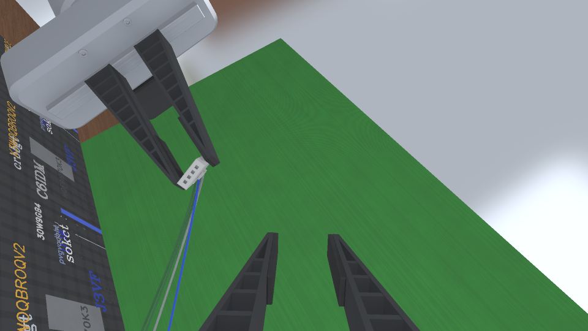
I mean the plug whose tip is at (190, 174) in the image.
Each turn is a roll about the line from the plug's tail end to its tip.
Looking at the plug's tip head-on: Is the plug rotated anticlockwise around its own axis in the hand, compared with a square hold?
yes
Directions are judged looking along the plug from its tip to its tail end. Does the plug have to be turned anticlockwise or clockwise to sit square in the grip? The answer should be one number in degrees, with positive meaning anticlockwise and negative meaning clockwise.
-15
